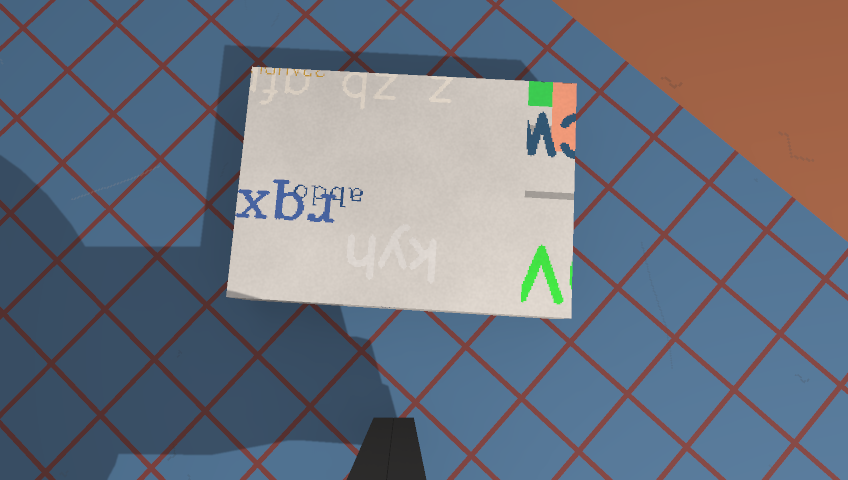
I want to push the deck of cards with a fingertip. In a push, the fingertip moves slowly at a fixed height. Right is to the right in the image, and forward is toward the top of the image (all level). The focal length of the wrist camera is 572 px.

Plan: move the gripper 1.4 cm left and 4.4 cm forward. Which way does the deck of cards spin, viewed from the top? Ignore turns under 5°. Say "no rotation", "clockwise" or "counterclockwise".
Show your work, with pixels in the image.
The push goes from [394, 434] to [344, 266].
In the image, it goes mostly up.
The center of mass is at [407, 195].
The push's line passes left of the center of mass.
Pushing up, left of the center of mass, turns it clockwise.
Answer: clockwise
